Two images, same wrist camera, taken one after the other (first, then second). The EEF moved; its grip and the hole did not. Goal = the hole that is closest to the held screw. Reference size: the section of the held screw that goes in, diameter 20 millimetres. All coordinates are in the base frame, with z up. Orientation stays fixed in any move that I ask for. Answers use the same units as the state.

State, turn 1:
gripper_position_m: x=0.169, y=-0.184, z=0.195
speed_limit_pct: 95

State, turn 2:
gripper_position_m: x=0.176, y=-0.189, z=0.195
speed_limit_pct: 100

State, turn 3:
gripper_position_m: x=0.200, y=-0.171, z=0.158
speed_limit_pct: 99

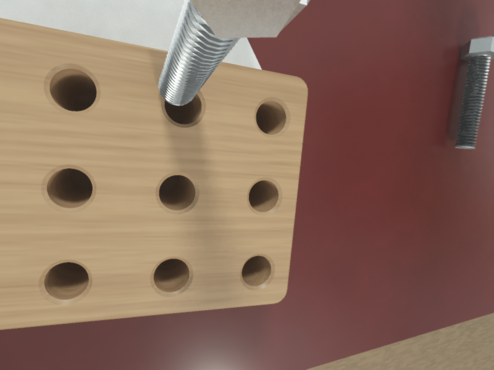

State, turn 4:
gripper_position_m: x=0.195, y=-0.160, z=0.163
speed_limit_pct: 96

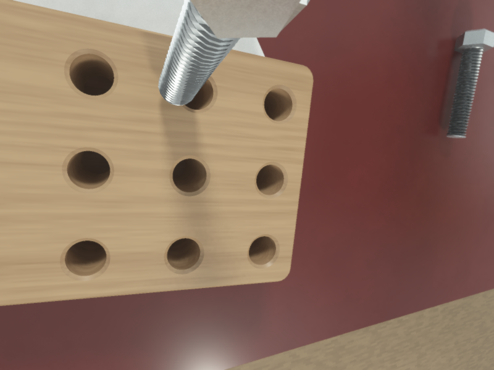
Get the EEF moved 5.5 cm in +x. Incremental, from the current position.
x=0.055, y=0.000, z=0.000
